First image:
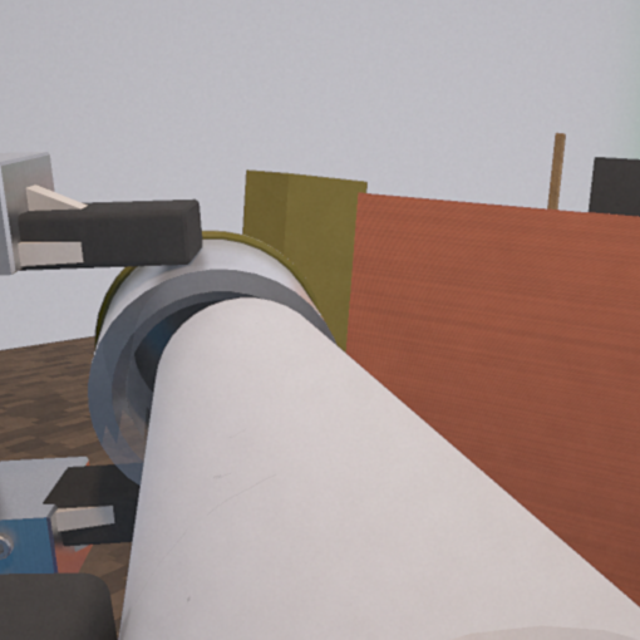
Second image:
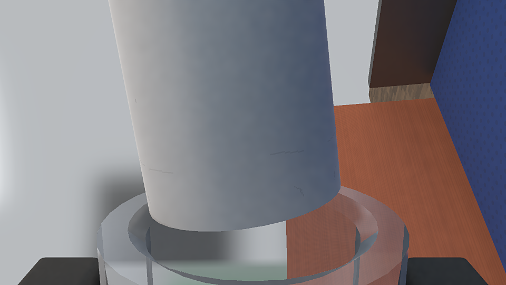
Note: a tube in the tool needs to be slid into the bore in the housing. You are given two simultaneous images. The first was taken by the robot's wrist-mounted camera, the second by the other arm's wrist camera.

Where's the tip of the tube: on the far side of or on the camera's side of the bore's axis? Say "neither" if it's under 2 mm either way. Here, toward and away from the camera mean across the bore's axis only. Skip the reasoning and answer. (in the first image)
neither

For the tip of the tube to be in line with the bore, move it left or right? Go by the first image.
Left

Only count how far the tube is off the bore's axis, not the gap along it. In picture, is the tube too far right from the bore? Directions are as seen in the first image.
Yes

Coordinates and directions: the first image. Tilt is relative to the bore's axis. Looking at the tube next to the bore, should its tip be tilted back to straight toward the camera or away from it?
Its tip should be tilted back toward the camera.

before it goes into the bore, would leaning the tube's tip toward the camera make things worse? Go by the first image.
no
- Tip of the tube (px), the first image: (247, 385)
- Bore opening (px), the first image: (220, 391)
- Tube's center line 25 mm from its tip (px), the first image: (262, 424)
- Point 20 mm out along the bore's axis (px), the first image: (228, 440)
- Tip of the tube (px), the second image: (245, 189)
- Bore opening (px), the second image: (253, 213)
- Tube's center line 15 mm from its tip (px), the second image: (231, 91)
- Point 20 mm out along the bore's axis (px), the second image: (253, 68)
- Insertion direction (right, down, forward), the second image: [0.00, 0.98, 0.18]
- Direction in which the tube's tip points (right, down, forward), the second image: [0.13, 0.98, 0.17]
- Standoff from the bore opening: 0.0020 m
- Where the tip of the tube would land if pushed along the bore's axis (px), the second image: (245, 202)
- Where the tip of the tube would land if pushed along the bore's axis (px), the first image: (246, 381)
